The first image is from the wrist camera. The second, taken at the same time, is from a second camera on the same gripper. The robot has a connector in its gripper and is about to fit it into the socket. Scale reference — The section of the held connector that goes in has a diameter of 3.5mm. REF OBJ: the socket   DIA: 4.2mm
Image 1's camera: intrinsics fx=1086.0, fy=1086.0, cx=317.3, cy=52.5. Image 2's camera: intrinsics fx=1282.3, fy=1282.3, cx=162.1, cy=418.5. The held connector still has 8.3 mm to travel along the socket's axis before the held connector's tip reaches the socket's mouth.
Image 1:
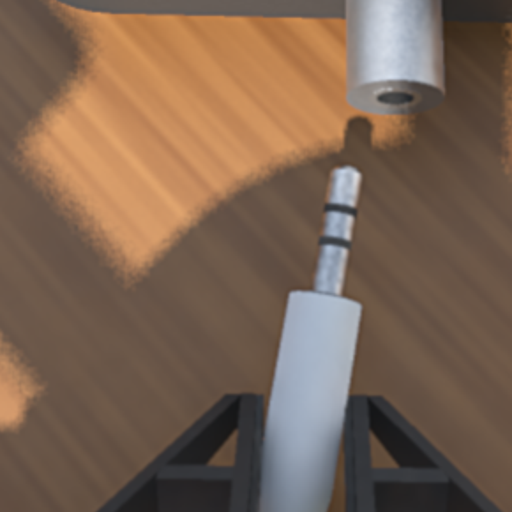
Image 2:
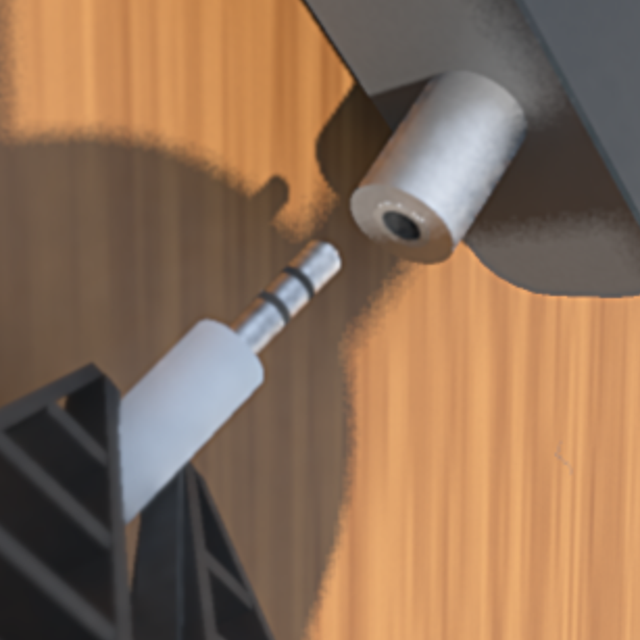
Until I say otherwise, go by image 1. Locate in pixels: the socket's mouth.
[395, 98]

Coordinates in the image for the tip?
[347, 169]

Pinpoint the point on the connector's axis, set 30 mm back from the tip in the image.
[297, 464]

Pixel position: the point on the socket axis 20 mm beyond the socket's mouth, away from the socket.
[398, 279]

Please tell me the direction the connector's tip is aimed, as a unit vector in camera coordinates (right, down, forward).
[0.17, -0.92, 0.35]

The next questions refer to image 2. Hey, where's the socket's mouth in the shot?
[401, 225]

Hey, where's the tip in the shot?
[327, 252]

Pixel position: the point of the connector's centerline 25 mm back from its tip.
[145, 439]

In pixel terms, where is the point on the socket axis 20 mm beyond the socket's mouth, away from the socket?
[294, 390]

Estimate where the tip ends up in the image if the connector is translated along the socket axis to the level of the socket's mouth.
[372, 185]

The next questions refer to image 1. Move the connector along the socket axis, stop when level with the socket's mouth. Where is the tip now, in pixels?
[347, 97]

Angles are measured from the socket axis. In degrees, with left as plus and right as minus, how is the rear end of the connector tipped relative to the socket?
+9°

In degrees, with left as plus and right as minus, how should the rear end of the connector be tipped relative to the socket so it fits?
-9°

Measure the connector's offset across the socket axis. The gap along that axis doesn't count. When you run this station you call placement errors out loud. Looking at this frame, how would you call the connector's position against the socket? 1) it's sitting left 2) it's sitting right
1

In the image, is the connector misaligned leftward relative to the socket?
Yes

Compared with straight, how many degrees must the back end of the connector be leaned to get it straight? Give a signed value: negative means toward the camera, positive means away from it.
-2°

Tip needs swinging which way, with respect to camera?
Away from the camera.

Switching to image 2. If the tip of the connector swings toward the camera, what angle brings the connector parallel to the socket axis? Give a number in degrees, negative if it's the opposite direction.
3

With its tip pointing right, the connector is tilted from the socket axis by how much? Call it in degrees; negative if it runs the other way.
9

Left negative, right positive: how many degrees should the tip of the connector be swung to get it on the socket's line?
-9°

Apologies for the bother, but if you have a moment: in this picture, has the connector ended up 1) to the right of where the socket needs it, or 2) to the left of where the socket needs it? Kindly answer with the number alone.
2

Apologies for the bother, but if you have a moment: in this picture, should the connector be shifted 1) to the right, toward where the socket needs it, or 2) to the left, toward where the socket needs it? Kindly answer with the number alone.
1
